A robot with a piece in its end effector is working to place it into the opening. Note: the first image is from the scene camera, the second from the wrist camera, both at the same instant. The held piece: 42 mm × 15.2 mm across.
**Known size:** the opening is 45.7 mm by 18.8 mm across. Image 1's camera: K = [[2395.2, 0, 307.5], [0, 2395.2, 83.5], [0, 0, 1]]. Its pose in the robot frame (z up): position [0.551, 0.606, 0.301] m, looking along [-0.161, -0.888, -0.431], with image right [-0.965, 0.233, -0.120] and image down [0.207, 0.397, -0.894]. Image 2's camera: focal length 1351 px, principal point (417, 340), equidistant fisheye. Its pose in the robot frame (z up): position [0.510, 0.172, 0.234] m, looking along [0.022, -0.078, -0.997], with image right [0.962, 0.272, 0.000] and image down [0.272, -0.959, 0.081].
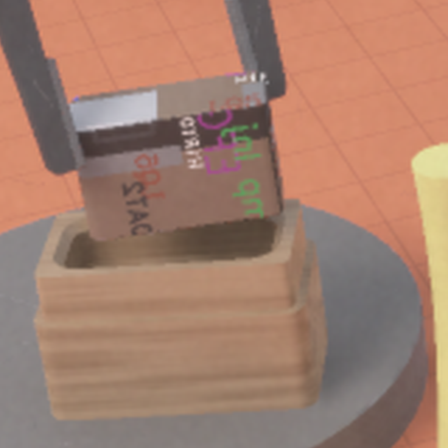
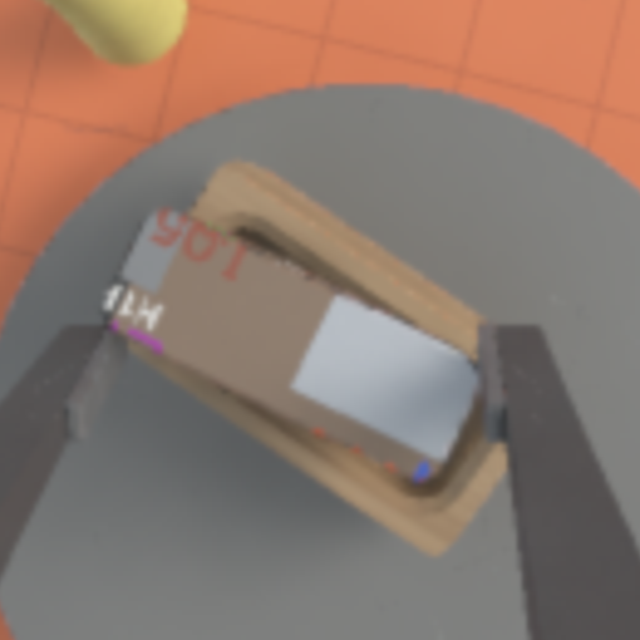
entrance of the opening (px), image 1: (169, 237)
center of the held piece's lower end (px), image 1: (187, 211)
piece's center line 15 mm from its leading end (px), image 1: (176, 150)
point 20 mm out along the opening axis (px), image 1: (155, 155)
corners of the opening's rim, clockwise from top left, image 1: (74, 222), (277, 209), (268, 253), (58, 265)
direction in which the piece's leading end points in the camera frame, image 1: [0.13, 0.87, 0.47]
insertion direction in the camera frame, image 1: [0.12, 0.89, 0.43]
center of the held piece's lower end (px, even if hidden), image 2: (302, 334)
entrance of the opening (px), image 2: (330, 365)
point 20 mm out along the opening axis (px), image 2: (320, 381)
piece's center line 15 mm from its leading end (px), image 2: (296, 339)
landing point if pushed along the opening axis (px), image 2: (307, 330)
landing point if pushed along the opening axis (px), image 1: (192, 240)
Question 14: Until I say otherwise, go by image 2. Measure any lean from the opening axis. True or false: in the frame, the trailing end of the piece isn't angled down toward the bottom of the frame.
True
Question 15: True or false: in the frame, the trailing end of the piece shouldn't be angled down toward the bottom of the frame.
False
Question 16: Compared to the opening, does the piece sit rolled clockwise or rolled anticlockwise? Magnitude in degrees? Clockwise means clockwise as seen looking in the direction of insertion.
8° anticlockwise
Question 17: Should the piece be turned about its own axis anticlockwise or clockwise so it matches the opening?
clockwise
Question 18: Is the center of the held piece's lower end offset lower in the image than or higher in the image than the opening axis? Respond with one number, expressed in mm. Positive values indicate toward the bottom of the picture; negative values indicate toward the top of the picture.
-5
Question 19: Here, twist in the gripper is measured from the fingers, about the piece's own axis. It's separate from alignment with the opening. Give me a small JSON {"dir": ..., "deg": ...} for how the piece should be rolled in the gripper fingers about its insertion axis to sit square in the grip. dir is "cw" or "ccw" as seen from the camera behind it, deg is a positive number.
{"dir": "ccw", "deg": 26}
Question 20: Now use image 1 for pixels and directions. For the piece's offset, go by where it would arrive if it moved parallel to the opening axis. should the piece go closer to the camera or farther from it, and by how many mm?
farther from the camera, 3 mm
